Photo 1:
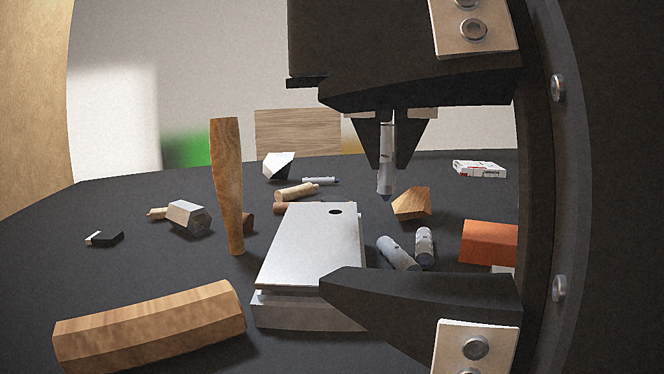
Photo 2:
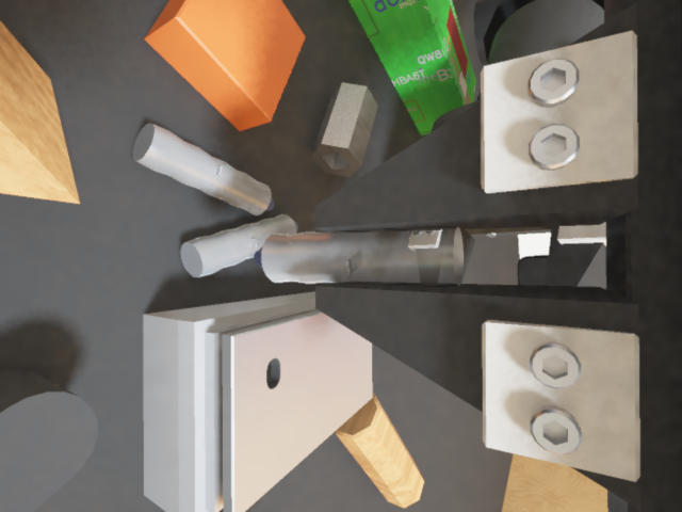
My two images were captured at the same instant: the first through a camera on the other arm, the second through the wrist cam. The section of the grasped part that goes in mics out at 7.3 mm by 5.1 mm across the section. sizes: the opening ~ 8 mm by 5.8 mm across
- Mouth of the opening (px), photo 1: (335, 211)
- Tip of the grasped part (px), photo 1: (385, 200)
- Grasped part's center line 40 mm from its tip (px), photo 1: (388, 138)
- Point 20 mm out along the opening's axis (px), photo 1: (334, 180)
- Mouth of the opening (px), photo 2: (273, 373)
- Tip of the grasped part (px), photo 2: (257, 258)
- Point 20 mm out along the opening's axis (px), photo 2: (337, 385)
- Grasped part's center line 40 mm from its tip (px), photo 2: (416, 256)
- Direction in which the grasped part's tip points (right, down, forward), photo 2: [-0.88, 0.01, 0.47]
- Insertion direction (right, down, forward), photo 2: [-0.88, 0.01, 0.47]
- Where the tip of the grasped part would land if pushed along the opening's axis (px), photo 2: (248, 258)
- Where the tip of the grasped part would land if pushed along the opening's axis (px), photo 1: (385, 204)
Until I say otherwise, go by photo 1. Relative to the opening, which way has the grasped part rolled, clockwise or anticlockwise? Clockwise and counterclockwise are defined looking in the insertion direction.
Anticlockwise
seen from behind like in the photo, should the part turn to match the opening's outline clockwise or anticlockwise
clockwise
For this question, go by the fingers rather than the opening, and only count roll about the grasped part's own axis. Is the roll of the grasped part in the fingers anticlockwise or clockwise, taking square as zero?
Anticlockwise
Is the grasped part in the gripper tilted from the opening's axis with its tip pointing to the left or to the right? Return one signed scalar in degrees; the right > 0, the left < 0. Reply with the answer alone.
0
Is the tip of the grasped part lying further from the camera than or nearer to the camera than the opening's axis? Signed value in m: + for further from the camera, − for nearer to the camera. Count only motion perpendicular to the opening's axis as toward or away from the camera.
0.0114
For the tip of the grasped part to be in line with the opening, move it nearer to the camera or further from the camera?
Nearer
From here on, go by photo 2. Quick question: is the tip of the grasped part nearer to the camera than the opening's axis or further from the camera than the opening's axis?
Nearer
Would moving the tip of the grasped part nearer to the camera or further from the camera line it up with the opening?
Further
